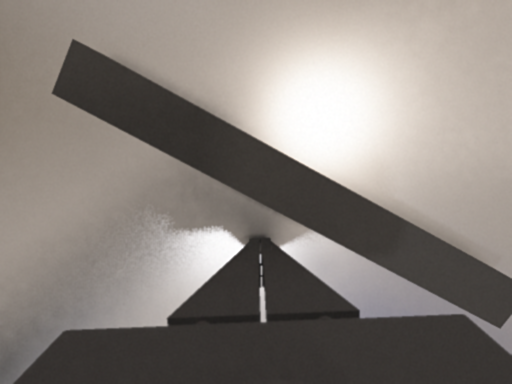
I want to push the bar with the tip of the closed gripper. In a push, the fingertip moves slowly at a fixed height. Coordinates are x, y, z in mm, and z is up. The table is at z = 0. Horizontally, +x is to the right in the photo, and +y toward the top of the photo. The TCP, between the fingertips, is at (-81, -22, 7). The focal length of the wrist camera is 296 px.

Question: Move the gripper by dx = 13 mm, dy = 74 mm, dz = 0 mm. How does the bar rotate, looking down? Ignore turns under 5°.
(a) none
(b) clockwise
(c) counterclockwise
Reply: b

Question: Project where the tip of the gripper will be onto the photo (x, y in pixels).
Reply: (287, 113)

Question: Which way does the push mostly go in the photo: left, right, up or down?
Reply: up

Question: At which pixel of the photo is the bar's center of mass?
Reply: (303, 192)
